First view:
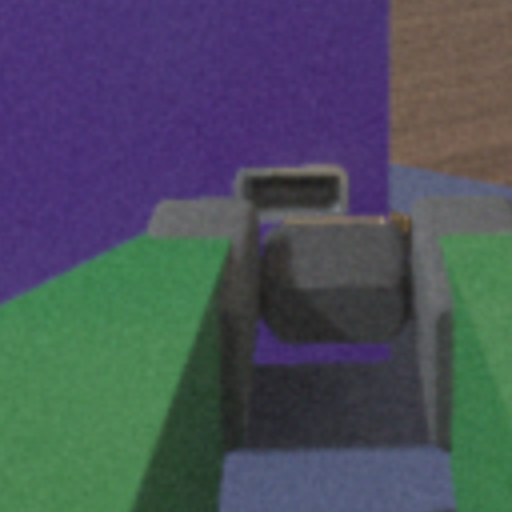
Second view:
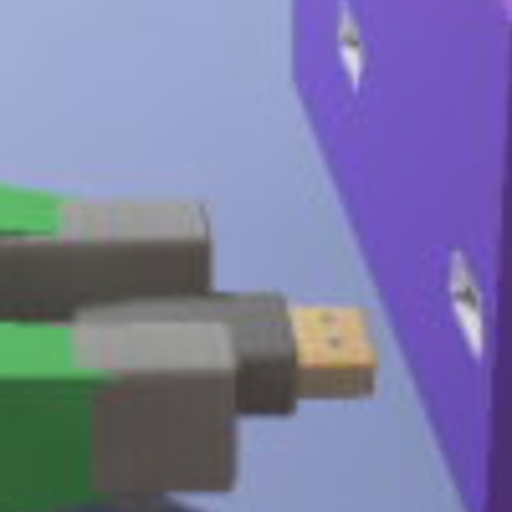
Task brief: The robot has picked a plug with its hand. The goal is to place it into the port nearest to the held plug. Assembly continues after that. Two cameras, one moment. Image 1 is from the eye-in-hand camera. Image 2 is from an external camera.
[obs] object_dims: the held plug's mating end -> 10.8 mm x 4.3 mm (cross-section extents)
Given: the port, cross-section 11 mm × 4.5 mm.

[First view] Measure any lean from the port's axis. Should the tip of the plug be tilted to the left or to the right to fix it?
The tip should be tilted to the left.
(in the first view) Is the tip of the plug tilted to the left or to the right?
The tip is tilted to the right.
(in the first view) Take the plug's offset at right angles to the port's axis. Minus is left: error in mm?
4.1 mm
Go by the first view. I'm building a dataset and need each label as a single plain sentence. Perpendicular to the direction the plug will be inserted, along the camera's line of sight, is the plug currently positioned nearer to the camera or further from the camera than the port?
It is positioned further from the camera.
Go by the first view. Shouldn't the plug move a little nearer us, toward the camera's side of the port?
Yes
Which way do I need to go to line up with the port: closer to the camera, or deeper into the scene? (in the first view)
Closer to the camera.
